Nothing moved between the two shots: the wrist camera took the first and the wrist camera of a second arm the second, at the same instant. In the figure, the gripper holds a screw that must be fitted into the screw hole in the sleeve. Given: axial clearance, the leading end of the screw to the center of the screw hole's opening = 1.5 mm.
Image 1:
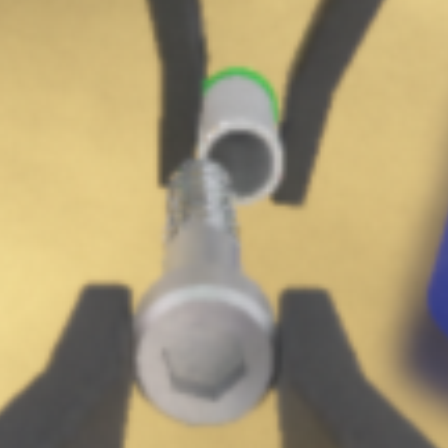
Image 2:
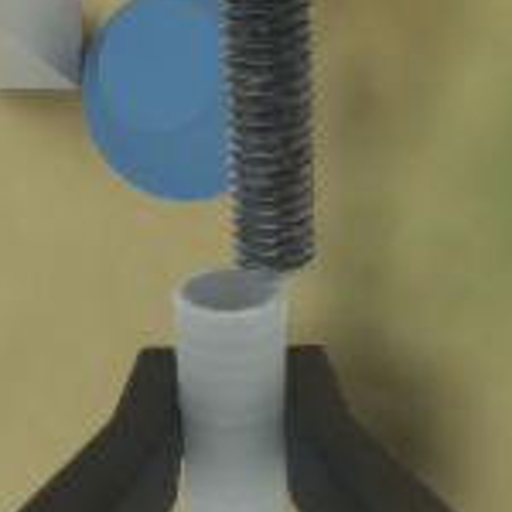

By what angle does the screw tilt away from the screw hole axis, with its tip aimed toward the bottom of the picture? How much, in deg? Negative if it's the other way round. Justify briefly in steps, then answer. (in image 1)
Tip at [199, 190]
50 mm back along its center line: [202, 283]
If it were straight, that would be at [193, 279]
The difference has a component of 4.3 px toward the bottom of the picture
At about 6.75 px/mm, that's 4.3 / 6.75 = 0.6 mm
Its back end leans asin(0.6 / 50) = 1° that way, so its tip points toward the top of the picture
=> -1
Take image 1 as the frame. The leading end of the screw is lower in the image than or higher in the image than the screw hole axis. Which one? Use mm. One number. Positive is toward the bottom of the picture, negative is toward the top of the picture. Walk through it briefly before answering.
Tip at [199, 190], screw hole at [239, 163]
Gap along the axis ≈ 1.5 mm
Pushed straight in, it lands at [200, 188]
Its miss has a component of 24.8 px toward the bottom of the picture
Scale that way ≈ 5.45 px/mm
Offset = 24.8 / 5.45 = 4.6 mm
=> 4.6
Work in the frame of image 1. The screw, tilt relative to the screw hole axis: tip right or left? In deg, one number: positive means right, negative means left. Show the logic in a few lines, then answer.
Tip at [199, 190]
50 mm back along its center line: [202, 283]
If it were straight, that would be at [193, 279]
The difference has a component of 9.4 px right
At about 7.06 px/mm, that's 9.4 / 7.06 = 1.3 mm
Its back end leans asin(1.3 / 50) = 1° that way, so its tip points left
=> -1
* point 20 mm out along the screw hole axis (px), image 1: [241, 191]
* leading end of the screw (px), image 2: [274, 261]
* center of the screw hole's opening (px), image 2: [229, 289]
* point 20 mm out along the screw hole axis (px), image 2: [225, 145]
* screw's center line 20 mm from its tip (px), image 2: [270, 119]
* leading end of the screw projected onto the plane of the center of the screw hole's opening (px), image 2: [274, 271]
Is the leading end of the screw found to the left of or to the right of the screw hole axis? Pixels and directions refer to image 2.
right
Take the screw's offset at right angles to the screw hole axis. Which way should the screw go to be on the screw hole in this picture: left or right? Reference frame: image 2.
left
